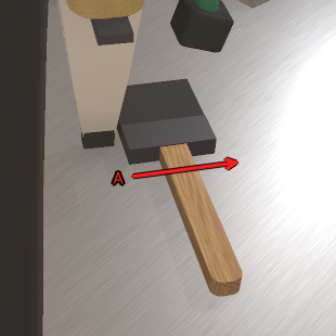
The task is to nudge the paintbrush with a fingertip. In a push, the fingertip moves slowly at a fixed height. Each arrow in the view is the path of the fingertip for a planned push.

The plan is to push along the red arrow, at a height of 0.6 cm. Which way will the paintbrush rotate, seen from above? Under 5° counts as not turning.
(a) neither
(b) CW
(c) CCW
c
